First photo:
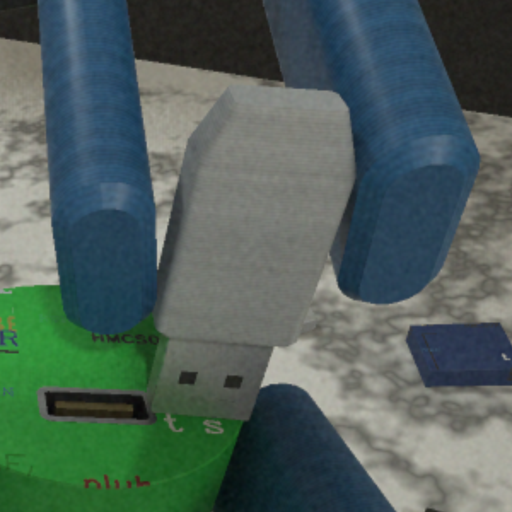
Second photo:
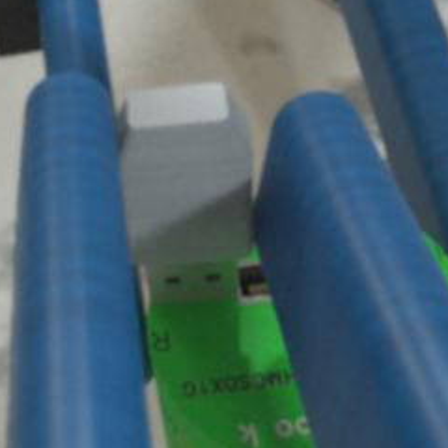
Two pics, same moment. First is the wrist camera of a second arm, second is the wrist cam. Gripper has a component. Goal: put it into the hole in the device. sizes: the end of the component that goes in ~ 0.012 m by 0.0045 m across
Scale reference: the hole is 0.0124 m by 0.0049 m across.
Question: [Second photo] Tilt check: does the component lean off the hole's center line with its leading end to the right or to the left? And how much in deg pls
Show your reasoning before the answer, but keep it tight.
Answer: Leading end at x=193, y=287
30 mm back along its center line: x=180, y=150
If it were straight, that would be at x=179, y=147
The difference has a component of 1.2 px to the right
At about 8.7 px/mm, that's 1.2 / 8.7 = 0.1 mm
Its tail end leans asin(0.1 / 30) = 0° that way
Answer: 0°
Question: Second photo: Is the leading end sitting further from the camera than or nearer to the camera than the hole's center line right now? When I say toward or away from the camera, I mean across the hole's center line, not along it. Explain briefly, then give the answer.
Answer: The second photo: leading end at x=193, y=287, hole at x=283, y=276
The first photo: leading end at x=196, y=406, hole at x=96, y=405
Let g be the gap along the axis, d the offset away from the second photo's camera, and s the offset to the right in the second photo
s ≈ -12.2 mm
In the second photo it looks -2.1 mm out along the axis: 0.54 g + 0.84 d + 0.06 s = -2.1
In the first photo it looks 2.3 mm out along the axis: 0.79 g - 0.6 d - 0.07 s = 2.3
Solving: g = 0.4 mm, d = -1.9 mm
Answer: nearer
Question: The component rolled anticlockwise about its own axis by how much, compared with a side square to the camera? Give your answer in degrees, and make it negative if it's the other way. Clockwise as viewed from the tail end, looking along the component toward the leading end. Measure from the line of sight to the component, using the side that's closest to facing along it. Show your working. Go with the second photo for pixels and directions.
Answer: Across its leading end, its midline runs from x=149, y=289 to x=237, y=284
Square to the camera, that would run from x=149, y=290 to x=237, y=283
So it's rolled about 0°
Answer: 0
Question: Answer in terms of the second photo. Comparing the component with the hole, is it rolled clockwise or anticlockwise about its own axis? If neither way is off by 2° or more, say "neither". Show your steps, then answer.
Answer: Across its leading end, its midline runs from x=149, y=289 to x=237, y=284
Matched to the hole, that would run from x=150, y=292 to x=237, y=281
So it's rolled about 5° clockwise
Answer: clockwise
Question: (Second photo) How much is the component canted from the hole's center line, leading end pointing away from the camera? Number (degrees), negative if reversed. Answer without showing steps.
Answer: 1
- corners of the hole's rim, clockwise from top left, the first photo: x=44, y=391, x=142, y=395, x=149, y=420, x=47, y=416
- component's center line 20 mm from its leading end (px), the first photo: x=238, y=262
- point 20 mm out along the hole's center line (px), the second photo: x=285, y=187
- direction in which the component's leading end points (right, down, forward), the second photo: [0.17, 0.65, 0.75]
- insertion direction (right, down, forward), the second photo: [0.17, 0.66, 0.74]
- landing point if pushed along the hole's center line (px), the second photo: x=193, y=288
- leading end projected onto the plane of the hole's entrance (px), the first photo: x=195, y=409
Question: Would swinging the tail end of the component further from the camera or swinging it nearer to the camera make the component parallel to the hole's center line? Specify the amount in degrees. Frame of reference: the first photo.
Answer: nearer, 1°
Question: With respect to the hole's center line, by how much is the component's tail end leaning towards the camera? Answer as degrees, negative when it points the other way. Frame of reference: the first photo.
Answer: -1
